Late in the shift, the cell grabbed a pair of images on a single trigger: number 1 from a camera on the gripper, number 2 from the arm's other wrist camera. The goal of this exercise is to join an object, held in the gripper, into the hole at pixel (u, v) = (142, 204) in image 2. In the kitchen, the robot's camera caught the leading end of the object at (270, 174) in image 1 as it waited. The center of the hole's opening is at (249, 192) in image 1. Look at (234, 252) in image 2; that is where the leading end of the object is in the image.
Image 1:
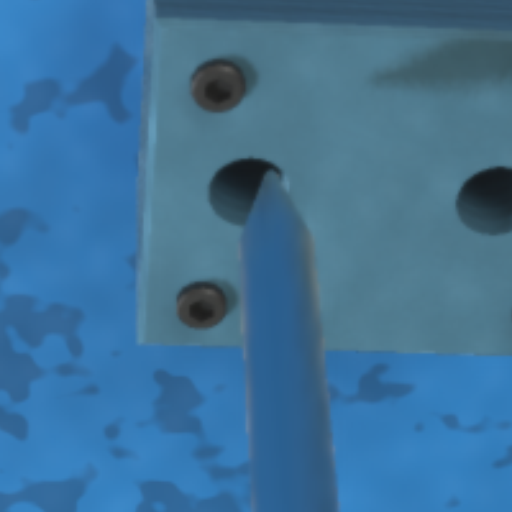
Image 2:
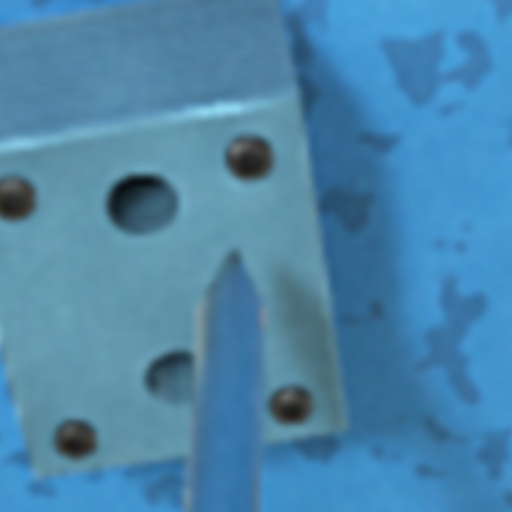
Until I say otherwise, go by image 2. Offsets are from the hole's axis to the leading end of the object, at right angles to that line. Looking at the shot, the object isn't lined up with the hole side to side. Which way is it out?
Right

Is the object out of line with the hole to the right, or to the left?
right

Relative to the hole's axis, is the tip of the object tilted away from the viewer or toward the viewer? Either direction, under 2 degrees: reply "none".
none

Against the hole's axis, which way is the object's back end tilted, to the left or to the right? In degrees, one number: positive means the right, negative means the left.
-5.7
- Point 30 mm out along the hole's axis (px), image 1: (267, 416)
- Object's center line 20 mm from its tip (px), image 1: (283, 347)
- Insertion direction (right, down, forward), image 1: [0.00, -0.59, 0.81]
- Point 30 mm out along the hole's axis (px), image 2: (154, 403)
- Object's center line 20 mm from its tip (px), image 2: (228, 392)
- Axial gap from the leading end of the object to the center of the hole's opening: 9.4 mm
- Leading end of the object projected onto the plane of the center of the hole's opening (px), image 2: (226, 196)
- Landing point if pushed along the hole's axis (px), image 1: (264, 113)
